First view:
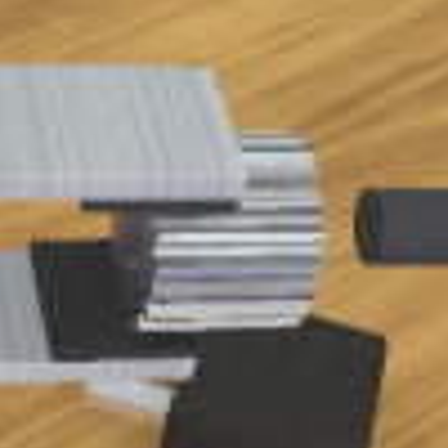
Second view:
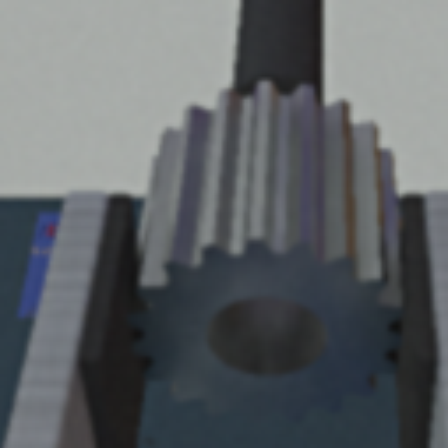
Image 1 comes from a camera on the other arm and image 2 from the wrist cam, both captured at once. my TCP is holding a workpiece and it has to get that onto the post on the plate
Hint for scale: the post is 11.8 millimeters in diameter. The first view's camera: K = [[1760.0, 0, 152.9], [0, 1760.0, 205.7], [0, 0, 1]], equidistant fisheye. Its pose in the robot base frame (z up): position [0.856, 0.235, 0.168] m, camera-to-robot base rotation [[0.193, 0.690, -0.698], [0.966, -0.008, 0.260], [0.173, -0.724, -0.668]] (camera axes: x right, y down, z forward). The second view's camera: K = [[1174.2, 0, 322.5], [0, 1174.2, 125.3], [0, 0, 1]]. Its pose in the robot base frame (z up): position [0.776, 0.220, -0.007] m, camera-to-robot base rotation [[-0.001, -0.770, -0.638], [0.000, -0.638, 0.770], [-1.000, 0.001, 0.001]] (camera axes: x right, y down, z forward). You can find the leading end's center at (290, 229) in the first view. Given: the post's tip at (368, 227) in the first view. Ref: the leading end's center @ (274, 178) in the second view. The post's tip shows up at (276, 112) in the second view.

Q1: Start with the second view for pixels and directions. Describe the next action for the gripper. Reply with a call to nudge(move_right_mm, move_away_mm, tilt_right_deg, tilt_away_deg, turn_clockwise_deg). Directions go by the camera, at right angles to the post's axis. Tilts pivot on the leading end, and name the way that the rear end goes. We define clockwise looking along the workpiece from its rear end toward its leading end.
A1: nudge(-0.1, 0.0, 0, 0, 0)
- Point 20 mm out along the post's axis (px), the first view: (239, 229)
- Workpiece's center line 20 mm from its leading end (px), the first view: (157, 230)
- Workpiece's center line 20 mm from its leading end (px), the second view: (268, 310)
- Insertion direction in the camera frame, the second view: [0.00, -0.64, 0.77]
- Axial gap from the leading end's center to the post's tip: 12.1 mm
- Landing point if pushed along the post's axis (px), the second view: (277, 112)
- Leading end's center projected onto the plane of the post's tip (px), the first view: (368, 228)
